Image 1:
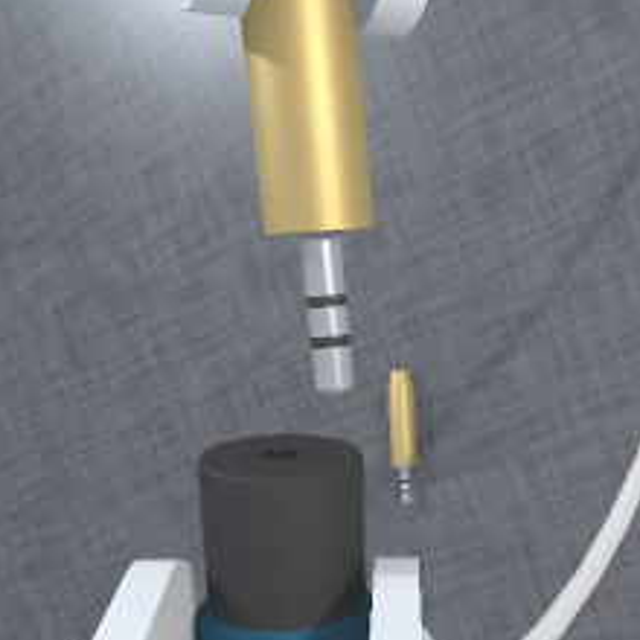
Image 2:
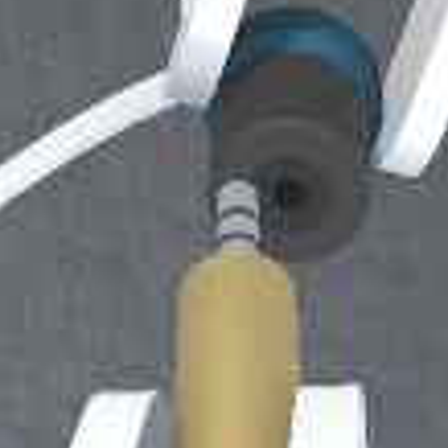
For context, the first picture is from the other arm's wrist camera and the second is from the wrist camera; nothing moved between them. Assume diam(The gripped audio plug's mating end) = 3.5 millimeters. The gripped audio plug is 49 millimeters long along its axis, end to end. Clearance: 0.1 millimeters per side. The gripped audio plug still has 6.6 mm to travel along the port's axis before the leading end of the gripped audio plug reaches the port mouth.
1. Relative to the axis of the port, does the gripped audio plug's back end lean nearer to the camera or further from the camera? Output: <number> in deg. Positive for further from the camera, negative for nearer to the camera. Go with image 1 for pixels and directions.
5
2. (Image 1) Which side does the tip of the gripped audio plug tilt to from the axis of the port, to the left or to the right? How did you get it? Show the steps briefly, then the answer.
Tip at [335, 392]
30 mm back along its center line: [299, 29]
If it were straight, that would be at [326, 23]
The difference has a component of 26.5 px to the left
At about 12.41 px/mm, that's 26.5 / 12.41 = 2.1 mm
Its back end leans asin(2.1 / 30) = 4° that way, so its tip points to the right
Final answer: right
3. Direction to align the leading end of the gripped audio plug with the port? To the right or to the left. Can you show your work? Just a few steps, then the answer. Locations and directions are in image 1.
Tip at [335, 392], port at [281, 454]
Gap along the axis ≈ 6.6 mm
Pushed straight in, it lands at [337, 461]
Its miss has a component of 55.5 px to the right
Scale that way ≈ 10.61 px/mm
Offset = 55.5 / 10.61 = 5.2 mm
Final answer: left
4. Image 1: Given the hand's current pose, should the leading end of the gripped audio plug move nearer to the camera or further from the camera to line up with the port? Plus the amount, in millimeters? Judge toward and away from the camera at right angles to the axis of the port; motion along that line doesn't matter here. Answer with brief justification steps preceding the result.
Image 1: tip at [335, 392], port at [281, 454]
Image 2: tip at [238, 193], port at [289, 195]
Let g be the gap along the axis, d the offset away from image 1's camera, and s the offset to the right in image 1
s ≈ 5.2 mm
In image 1 it looks 5.5 mm out along the axis: 0.96 g + 0.28 d - 0.01 s = 5.5
In image 2 it looks 0.1 mm out along the axis: 0.51 g + 0.84 d - 0.16 s = 0.1
Solving: g = 6.6 mm, d = -2.9 mm
Final answer: 2.9 mm further
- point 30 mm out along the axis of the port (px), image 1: [265, 113]
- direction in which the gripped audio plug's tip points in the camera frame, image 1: [0.07, 0.96, 0.29]
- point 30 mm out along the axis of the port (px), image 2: [281, 393]
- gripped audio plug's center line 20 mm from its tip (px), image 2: [238, 345]
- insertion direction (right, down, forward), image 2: [-0.06, -0.62, 0.78]
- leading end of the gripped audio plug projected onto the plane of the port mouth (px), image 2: [241, 157]
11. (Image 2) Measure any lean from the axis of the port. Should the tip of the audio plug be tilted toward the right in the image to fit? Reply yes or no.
yes
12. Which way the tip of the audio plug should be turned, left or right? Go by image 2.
It should be turned to the right.
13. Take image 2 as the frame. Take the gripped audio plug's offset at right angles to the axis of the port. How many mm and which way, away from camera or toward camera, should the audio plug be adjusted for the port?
3.6 mm away from the camera.
